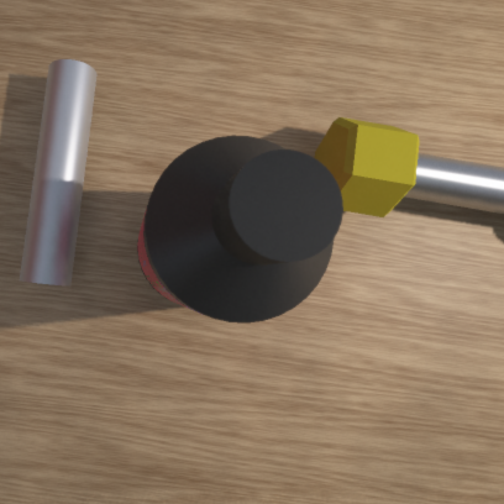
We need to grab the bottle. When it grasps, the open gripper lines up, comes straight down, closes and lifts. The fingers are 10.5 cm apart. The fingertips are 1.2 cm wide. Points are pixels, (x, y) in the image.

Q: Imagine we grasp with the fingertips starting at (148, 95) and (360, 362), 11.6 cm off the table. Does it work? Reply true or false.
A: true
